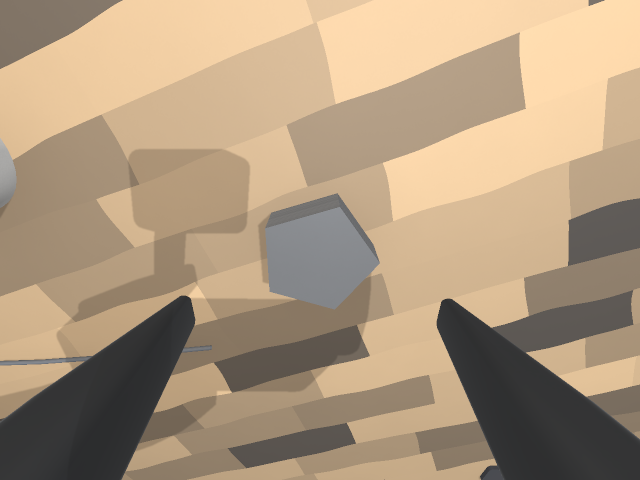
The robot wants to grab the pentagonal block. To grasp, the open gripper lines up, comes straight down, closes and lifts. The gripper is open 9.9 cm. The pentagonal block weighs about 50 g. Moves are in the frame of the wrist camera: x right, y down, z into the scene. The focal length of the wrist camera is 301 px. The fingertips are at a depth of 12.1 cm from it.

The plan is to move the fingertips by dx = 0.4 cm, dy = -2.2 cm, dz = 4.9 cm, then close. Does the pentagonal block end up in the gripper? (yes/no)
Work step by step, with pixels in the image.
Open fingertips: (236, 250) and (411, 252)
Their height above the table: 0.9 cm
Way in: clear.
The fingers overlap it by 1.3 cm from their tips.
Width at the pads: 5.9 cm
Once gripped, the pads press on it head-on.
Weight: about 50 g
Center of mass: (318, 252), 0.2 cm horizontally from the middle of where it's gripped
The pads can hold that.
Answer: yes
